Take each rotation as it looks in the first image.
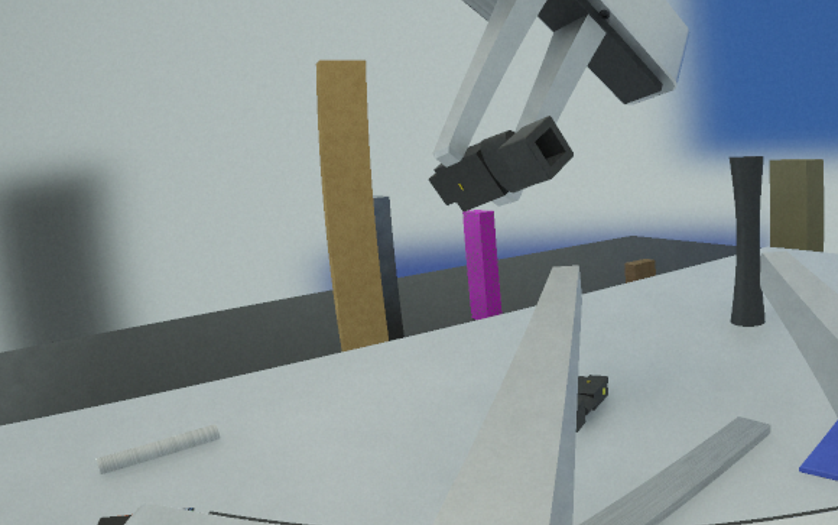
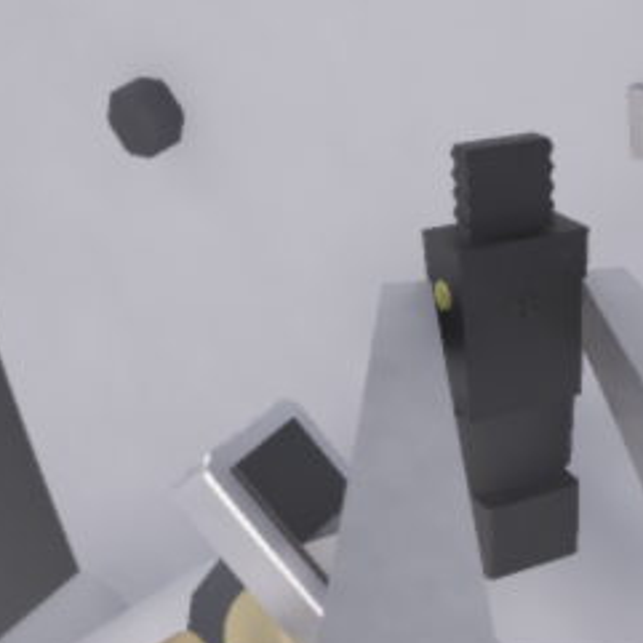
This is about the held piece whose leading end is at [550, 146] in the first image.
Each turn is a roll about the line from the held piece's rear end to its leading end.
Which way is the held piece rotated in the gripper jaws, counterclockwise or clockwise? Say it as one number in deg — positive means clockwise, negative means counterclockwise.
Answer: 21

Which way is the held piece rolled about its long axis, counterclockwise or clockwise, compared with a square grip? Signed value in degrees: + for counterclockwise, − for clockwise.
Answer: -21
